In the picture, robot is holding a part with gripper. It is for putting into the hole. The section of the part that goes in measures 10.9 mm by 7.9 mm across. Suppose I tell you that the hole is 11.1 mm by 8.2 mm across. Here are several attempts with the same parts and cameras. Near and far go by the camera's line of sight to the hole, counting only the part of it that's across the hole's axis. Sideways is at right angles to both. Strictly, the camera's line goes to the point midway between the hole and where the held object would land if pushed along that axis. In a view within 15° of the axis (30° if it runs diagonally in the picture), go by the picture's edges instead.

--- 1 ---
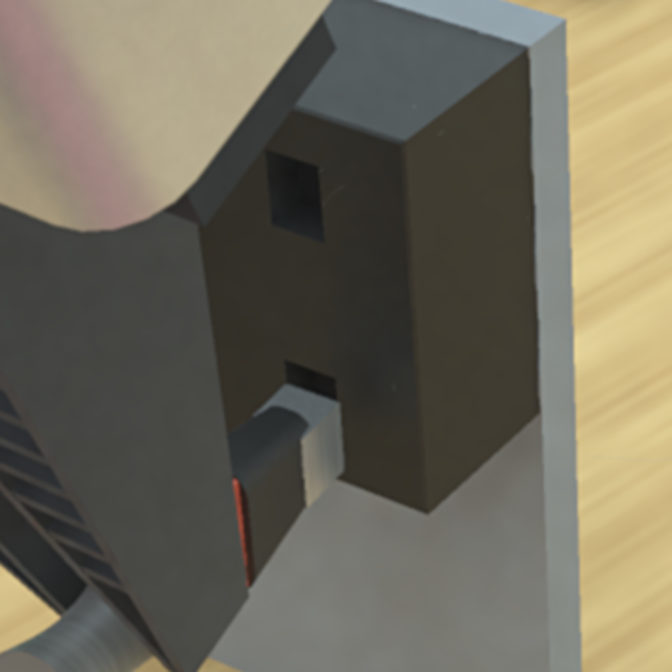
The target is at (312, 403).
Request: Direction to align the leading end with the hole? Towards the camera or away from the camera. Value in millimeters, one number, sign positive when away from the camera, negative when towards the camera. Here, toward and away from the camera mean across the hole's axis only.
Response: 4.9
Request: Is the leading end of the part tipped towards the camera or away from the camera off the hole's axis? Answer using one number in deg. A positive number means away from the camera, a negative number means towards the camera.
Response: 1
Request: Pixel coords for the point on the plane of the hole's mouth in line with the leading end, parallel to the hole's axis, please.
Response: (343, 403)

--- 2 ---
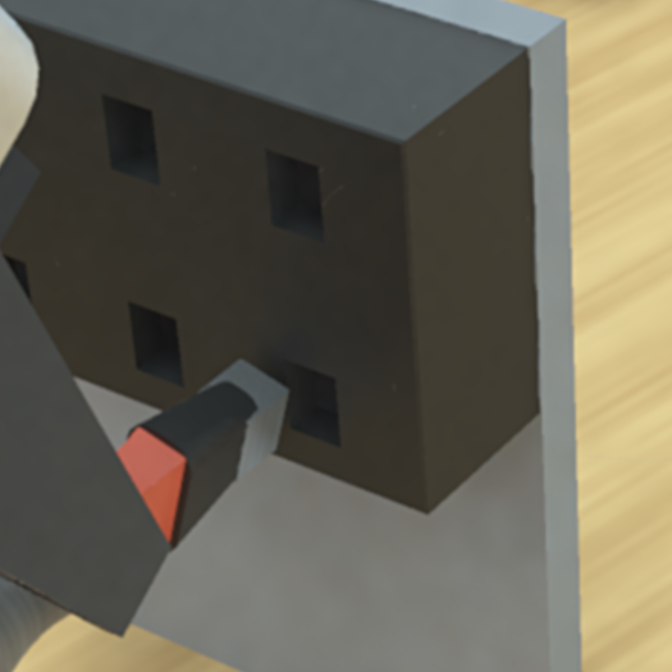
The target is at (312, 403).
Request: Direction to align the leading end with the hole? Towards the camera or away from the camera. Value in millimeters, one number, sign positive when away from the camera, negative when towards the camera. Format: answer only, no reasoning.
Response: -5.6
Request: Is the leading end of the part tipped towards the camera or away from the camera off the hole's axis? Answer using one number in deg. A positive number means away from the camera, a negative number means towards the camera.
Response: 0
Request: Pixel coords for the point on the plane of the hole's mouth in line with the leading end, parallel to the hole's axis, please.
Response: (270, 394)

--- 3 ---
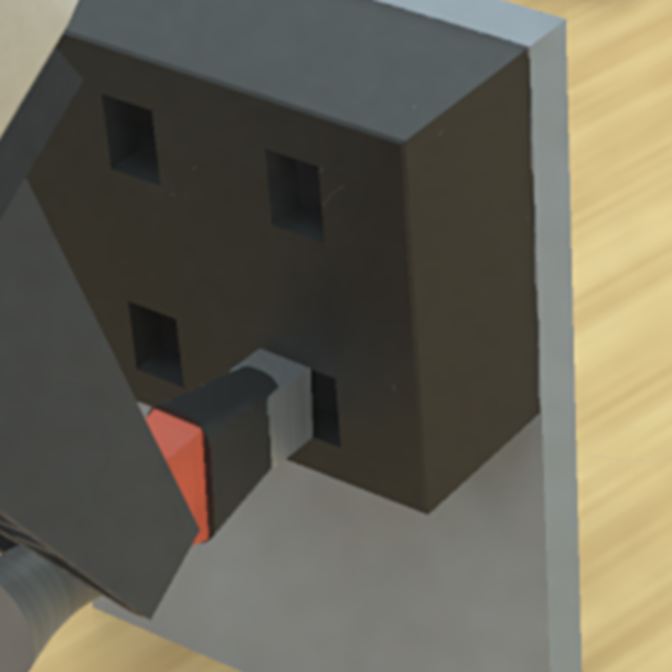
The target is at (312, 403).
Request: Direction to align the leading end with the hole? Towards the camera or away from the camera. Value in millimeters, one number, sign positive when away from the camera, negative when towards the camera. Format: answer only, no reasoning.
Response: -2.0
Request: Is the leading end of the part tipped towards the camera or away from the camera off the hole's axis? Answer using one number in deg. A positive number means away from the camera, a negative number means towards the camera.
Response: 1
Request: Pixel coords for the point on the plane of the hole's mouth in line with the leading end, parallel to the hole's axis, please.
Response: (289, 390)

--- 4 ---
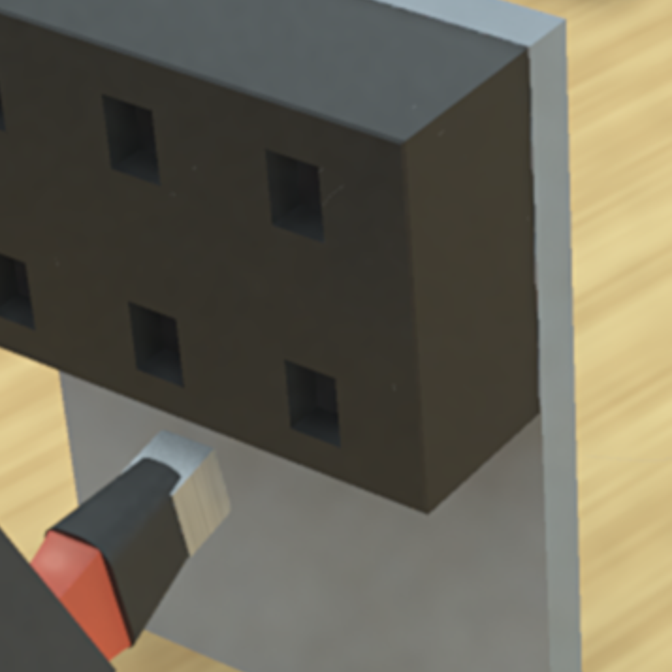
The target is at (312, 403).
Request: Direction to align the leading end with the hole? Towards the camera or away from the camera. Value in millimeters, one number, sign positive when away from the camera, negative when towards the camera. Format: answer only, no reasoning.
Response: 3.7
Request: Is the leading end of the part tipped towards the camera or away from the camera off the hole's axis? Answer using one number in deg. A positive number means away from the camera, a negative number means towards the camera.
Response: -7
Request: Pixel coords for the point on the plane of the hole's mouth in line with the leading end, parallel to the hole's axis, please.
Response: (312, 375)

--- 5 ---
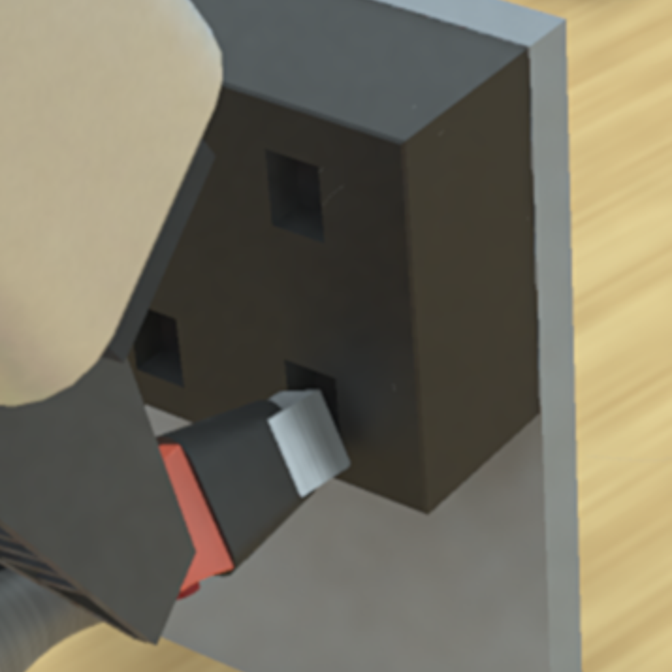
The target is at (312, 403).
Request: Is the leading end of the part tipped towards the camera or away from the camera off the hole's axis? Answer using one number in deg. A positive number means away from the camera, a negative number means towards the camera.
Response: -7
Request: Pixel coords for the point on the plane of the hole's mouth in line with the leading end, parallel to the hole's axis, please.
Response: (326, 420)

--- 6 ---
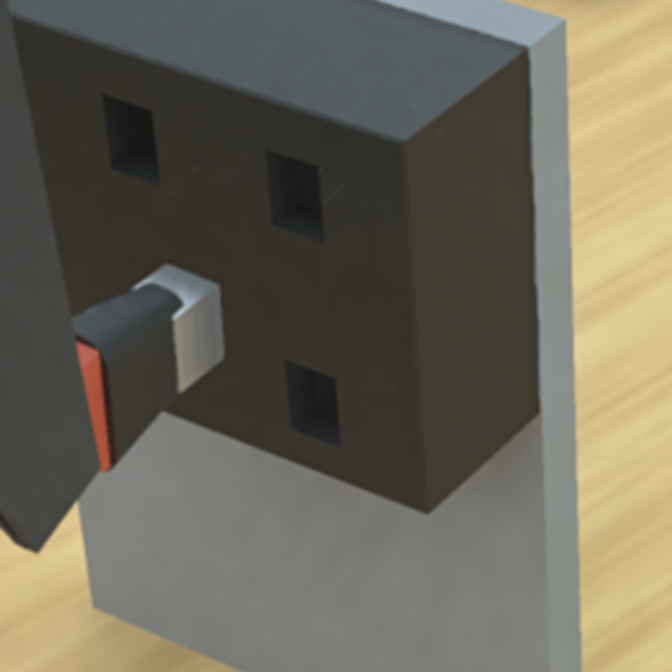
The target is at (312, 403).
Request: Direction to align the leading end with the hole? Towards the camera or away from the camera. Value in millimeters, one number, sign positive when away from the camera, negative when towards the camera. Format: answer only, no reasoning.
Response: 14.2
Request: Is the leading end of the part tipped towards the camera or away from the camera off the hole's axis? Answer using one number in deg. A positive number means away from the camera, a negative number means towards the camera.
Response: 0
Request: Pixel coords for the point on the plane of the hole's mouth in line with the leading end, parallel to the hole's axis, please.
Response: (278, 247)
